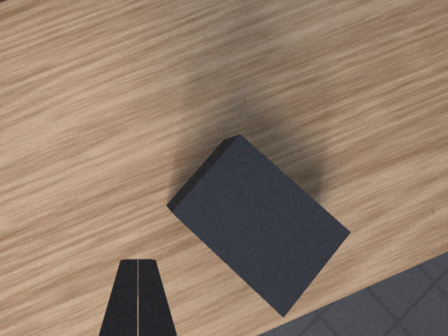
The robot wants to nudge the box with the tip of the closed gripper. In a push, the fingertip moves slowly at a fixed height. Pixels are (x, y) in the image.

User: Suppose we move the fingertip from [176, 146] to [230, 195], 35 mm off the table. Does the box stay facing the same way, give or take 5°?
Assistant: Yes.
